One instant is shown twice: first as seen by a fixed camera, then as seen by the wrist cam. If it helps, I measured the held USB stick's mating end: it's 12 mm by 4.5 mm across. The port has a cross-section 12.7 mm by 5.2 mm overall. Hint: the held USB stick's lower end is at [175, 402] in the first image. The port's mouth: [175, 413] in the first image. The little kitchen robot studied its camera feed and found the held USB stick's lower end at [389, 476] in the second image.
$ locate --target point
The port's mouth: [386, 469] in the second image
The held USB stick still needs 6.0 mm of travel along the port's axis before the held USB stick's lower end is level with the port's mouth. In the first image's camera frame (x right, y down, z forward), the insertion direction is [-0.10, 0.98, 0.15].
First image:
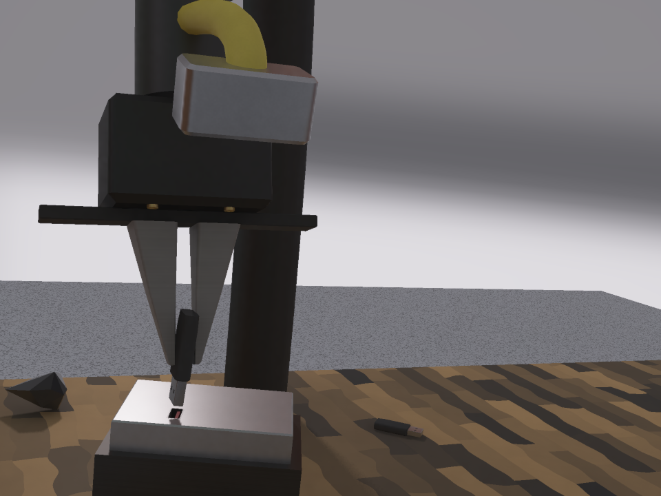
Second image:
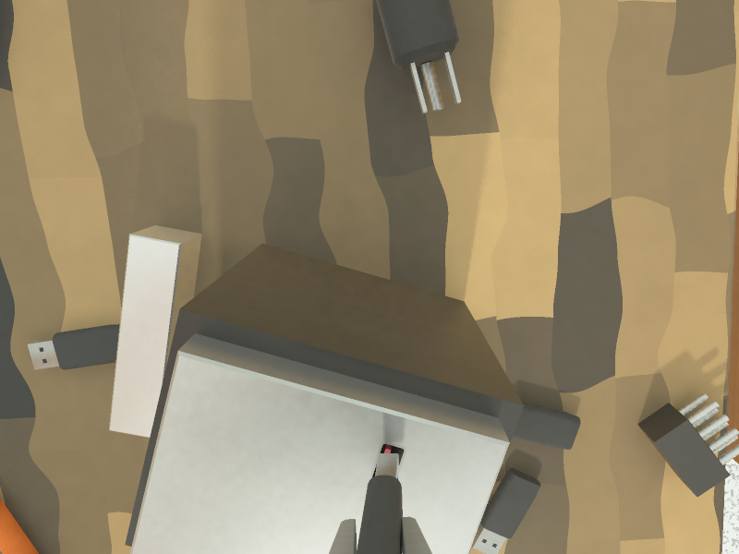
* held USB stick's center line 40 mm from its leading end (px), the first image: [189, 316]
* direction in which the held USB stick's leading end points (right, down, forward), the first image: [-0.17, 0.98, 0.09]
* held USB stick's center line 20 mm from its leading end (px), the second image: [382, 535]
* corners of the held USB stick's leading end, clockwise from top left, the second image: [378, 452], [398, 452], [399, 500], [380, 500]
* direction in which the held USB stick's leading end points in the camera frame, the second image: [0.09, -0.23, 0.97]
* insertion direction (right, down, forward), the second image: [0.01, -0.20, 0.98]
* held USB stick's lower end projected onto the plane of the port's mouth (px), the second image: [388, 463]
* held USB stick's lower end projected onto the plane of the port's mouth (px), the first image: [174, 414]

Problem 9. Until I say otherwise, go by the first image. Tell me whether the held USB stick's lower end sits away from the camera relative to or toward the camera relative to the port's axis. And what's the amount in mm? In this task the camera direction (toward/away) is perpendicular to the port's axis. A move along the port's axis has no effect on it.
toward, 1.8 mm

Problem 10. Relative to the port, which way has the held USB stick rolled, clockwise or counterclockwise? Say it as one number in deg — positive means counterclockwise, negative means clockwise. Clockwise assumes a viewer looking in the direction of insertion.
18.4

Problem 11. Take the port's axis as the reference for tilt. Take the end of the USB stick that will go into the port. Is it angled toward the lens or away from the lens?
Toward the lens

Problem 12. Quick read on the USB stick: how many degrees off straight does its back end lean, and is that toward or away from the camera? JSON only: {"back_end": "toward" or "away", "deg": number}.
{"back_end": "away", "deg": 2.7}

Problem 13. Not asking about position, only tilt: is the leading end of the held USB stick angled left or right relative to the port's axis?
left

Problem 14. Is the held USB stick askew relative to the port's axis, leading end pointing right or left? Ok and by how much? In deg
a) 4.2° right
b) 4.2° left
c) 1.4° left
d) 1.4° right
b
